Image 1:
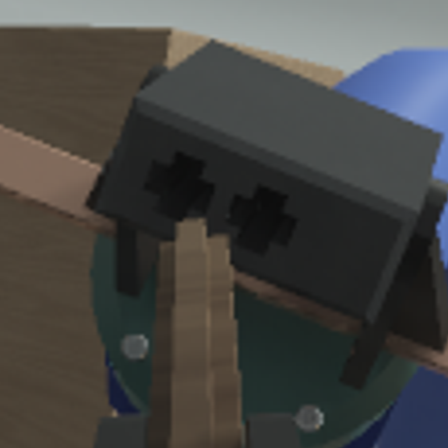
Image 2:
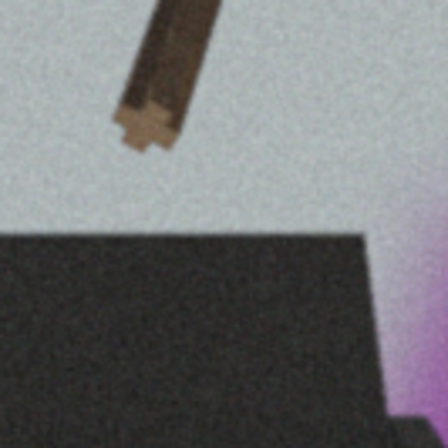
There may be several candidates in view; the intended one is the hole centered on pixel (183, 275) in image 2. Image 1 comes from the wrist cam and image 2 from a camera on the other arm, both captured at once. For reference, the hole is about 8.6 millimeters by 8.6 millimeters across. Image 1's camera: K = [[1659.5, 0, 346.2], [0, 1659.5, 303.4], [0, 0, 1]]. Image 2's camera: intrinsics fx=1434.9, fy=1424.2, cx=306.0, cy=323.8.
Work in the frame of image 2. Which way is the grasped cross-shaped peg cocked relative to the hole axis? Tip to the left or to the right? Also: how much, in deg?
left, 12°

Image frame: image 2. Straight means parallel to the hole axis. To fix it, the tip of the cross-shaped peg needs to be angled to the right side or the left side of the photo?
It needs to be angled to the right side.

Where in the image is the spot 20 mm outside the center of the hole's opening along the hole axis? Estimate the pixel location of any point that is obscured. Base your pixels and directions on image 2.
x=181, y=147

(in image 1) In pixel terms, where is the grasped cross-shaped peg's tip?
x=195, y=252

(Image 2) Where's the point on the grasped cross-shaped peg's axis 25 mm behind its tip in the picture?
x=187, y=7

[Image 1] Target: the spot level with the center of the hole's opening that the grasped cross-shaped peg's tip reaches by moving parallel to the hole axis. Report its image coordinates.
x=233, y=202

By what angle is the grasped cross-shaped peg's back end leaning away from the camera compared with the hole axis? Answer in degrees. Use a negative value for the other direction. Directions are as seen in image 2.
2

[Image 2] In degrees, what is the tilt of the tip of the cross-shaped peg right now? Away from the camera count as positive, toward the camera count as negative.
-2°

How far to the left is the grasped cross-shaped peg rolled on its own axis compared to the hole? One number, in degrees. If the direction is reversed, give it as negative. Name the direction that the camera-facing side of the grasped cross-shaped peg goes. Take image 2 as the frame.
-27

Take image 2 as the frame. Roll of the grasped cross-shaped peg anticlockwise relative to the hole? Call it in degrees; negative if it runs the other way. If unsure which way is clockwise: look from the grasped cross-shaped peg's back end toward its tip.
27

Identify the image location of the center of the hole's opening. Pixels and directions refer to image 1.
x=261, y=220

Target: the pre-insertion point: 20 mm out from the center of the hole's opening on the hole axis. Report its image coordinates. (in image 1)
x=232, y=262

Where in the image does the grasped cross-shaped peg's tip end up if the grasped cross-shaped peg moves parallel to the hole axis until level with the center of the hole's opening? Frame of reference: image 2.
x=144, y=281

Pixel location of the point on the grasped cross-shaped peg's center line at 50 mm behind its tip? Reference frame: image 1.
x=196, y=429

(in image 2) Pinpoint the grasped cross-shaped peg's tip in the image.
x=145, y=128

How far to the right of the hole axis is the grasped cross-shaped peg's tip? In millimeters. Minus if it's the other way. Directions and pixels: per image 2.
-4.0

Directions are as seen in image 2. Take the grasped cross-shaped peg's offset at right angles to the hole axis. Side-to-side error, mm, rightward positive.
-4.0 mm

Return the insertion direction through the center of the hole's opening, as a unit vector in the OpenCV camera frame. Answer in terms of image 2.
[0.07, 0.75, -0.65]

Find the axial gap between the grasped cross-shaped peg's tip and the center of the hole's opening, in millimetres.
24.3 mm

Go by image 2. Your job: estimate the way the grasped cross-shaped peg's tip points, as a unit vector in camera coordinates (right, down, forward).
[-0.13, 0.71, -0.69]

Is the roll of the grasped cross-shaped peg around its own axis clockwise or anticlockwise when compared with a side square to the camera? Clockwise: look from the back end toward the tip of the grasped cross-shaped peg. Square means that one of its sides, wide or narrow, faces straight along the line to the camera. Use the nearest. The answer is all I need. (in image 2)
anticlockwise

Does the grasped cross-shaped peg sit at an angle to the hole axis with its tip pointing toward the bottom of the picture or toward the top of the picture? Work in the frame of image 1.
up

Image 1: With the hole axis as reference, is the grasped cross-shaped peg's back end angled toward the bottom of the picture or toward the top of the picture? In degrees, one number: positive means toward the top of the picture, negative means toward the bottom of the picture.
-2
